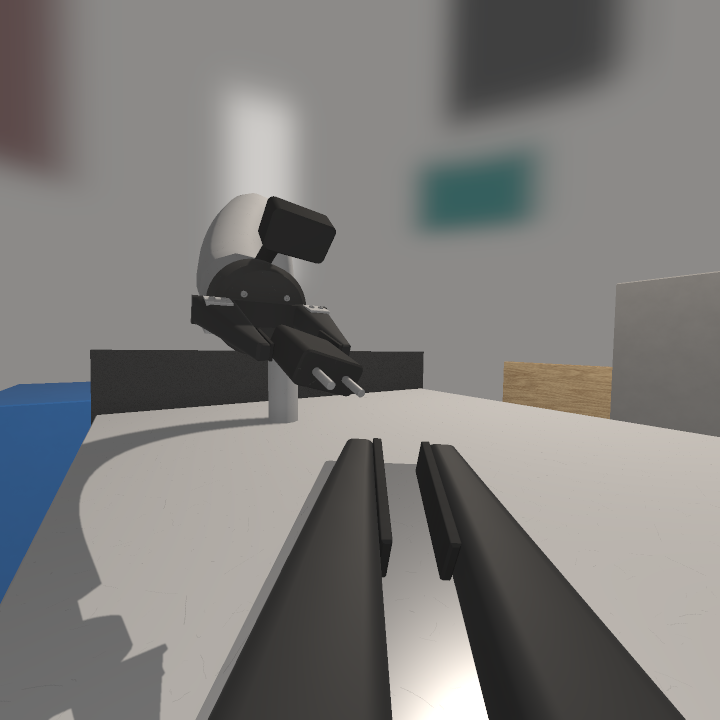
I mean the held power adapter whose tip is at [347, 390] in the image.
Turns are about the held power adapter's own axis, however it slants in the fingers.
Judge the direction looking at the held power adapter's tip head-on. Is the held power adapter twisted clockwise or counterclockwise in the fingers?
Clockwise
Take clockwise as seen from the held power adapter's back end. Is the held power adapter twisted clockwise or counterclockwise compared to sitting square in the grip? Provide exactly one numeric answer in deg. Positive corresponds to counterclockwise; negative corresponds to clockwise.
16
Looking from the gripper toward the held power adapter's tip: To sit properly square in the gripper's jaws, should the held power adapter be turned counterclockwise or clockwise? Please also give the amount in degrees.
16 deg clockwise
